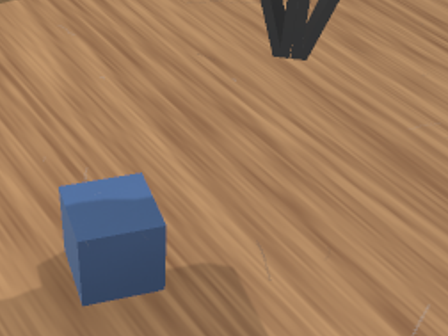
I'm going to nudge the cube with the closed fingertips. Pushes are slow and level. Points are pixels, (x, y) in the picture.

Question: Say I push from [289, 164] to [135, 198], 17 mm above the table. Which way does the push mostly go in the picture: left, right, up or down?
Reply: left

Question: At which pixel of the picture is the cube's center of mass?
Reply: [112, 238]

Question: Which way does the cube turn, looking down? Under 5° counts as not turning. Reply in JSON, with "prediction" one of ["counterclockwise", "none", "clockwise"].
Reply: {"prediction": "counterclockwise"}
